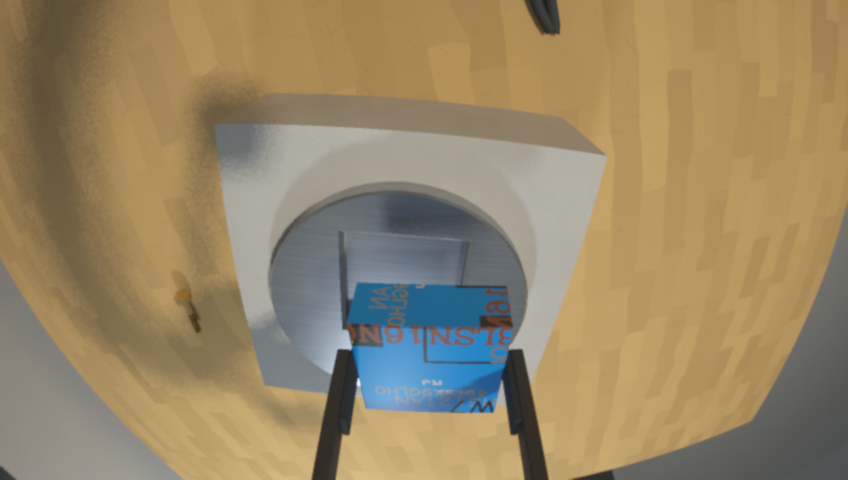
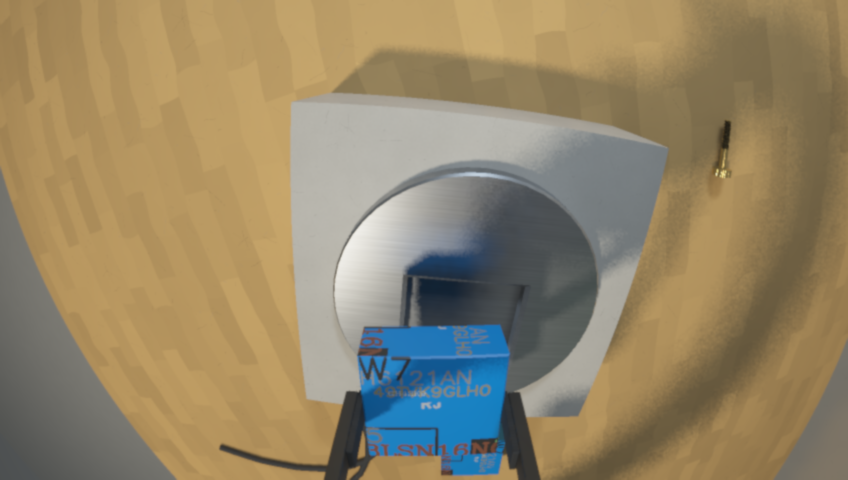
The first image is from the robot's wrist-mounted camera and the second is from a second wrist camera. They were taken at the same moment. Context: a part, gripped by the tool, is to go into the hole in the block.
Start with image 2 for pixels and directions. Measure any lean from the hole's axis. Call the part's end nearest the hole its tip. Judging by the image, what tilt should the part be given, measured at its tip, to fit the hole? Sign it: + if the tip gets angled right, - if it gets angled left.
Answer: 2°

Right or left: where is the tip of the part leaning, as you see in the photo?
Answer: left

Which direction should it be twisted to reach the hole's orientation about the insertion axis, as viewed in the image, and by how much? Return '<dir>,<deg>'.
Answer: clockwise,5

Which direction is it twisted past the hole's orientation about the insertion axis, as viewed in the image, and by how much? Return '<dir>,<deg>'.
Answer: counterclockwise,5

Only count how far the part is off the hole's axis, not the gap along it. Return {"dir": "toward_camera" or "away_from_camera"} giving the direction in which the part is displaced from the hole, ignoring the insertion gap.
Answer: {"dir": "away_from_camera"}

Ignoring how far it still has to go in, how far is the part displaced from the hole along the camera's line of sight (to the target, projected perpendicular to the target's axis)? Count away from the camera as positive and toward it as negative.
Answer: +1.2 mm

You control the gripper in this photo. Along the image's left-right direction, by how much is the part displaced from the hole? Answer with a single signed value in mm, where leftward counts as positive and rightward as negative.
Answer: +12.9 mm

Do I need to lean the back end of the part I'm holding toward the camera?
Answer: No.

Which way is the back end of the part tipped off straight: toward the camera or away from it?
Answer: The back end is tipped toward the camera.
